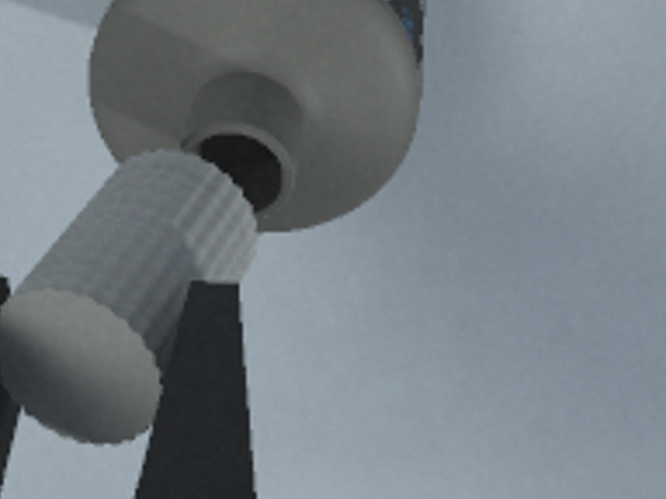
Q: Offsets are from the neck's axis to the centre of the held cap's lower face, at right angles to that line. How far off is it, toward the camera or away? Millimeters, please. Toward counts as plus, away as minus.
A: -1.5 mm
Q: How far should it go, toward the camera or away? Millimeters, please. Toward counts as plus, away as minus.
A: +1.5 mm
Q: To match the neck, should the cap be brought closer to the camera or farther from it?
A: Closer
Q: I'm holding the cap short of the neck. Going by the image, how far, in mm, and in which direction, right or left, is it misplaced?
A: 5.1 mm, left
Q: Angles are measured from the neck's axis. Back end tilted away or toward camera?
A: toward
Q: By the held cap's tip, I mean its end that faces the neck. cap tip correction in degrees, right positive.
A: -13
